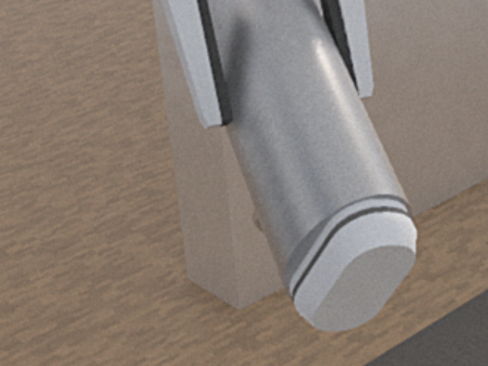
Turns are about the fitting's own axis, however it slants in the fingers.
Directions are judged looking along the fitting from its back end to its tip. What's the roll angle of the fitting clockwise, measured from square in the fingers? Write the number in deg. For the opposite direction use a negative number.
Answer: -21
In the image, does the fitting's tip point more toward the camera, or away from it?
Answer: Toward
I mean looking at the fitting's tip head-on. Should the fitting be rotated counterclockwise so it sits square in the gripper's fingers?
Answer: Yes
